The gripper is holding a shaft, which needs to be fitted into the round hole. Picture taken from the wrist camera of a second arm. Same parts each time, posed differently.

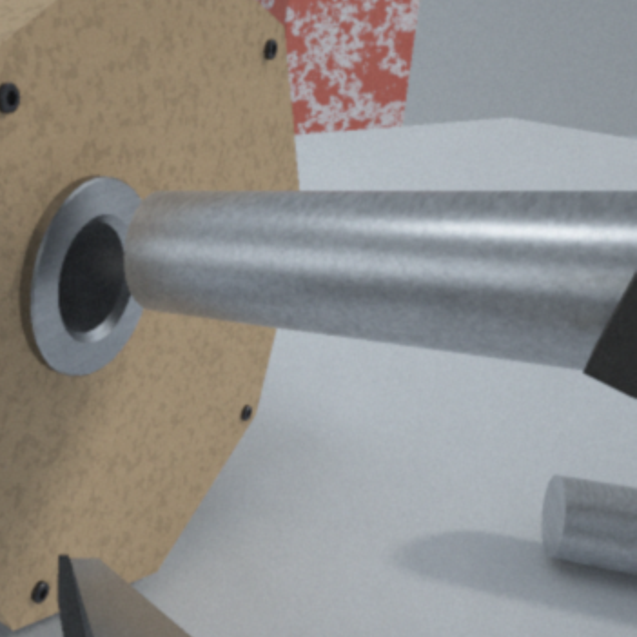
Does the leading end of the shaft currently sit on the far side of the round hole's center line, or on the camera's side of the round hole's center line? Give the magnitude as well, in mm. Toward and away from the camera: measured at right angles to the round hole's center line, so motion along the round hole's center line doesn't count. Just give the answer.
Camera's side, 1.9 mm
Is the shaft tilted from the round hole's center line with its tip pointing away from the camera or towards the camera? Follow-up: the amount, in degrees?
Away, 2°
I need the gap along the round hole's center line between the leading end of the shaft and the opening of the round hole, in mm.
10.9 mm

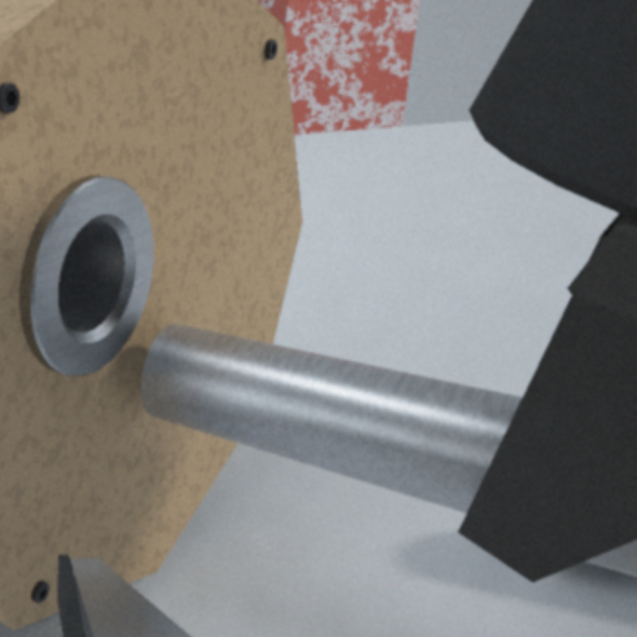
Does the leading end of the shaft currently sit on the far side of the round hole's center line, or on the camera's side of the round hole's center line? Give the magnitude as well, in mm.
Far side, 24.8 mm
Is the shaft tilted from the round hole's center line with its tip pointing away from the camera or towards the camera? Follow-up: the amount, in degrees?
Towards, 3°
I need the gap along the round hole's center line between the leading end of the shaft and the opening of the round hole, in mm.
2.8 mm

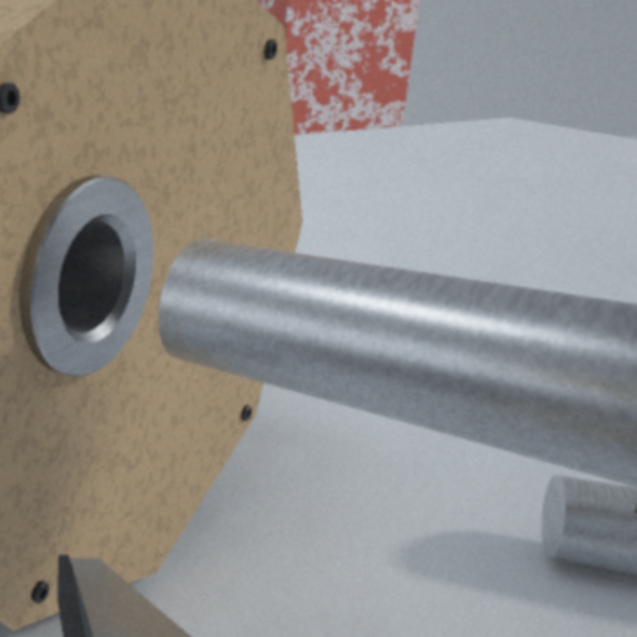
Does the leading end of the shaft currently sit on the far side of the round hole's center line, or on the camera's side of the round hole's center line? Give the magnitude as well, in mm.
0.0 mm
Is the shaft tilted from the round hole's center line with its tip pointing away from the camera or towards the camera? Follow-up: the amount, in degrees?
0°
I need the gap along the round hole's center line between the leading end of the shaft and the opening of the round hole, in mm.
16.8 mm

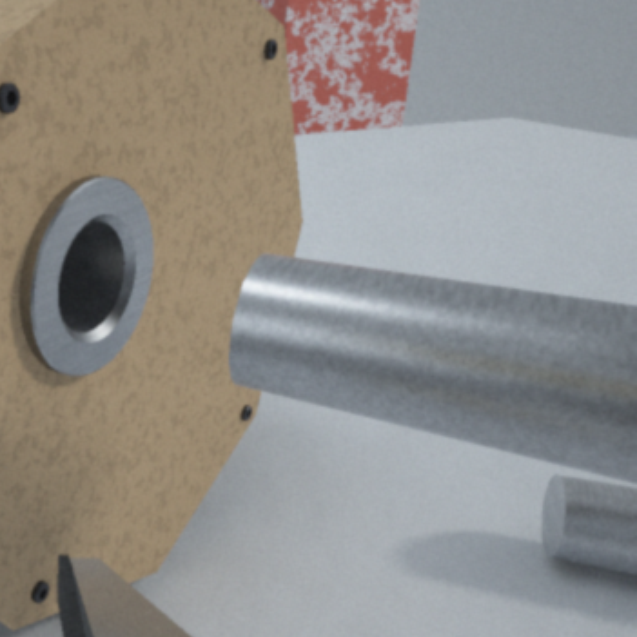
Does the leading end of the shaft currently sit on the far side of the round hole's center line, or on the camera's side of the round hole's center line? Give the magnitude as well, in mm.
Camera's side, 3.3 mm
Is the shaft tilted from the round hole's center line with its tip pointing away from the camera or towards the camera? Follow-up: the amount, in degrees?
Towards, 8°
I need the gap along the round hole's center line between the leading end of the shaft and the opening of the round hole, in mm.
27.9 mm

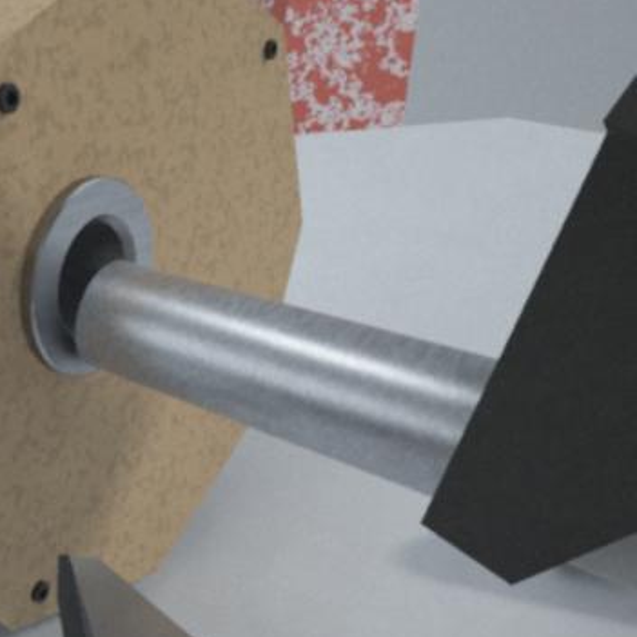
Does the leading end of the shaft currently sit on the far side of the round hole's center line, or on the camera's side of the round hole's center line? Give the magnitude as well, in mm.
Far side, 2.3 mm
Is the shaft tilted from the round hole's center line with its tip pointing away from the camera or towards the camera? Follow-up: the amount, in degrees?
Towards, 2°
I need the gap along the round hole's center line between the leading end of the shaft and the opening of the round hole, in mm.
1.9 mm

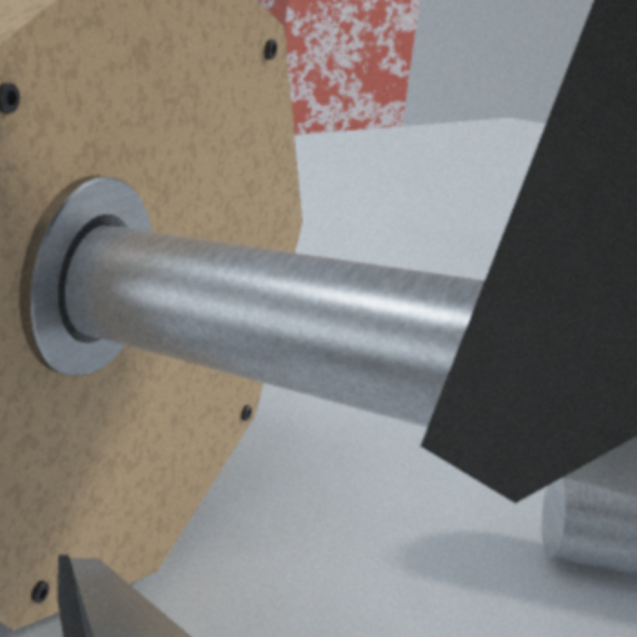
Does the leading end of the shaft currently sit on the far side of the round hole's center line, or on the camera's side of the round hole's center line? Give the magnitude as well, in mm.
Camera's side, 0.1 mm
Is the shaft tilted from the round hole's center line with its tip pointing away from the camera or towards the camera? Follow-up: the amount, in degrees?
0°
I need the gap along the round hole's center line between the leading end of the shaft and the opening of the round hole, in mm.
0.2 mm
